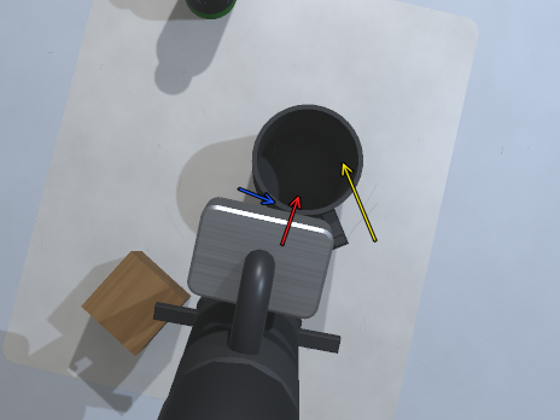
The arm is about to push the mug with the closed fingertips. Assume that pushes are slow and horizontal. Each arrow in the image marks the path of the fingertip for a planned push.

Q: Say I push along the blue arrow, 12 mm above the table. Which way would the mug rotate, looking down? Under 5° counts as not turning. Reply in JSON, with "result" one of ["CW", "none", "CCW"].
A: {"result": "CCW"}

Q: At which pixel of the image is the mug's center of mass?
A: (305, 175)

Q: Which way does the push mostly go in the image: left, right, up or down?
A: right
